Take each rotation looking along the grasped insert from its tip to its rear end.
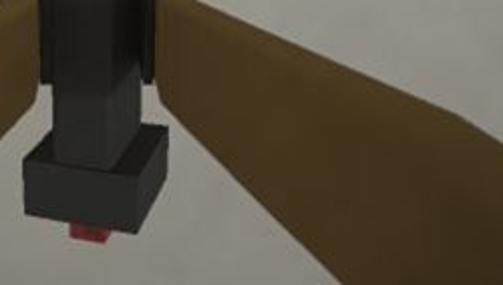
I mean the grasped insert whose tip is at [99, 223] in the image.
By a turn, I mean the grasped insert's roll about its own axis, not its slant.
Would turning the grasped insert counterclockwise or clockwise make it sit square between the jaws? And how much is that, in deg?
Clockwise, 19°
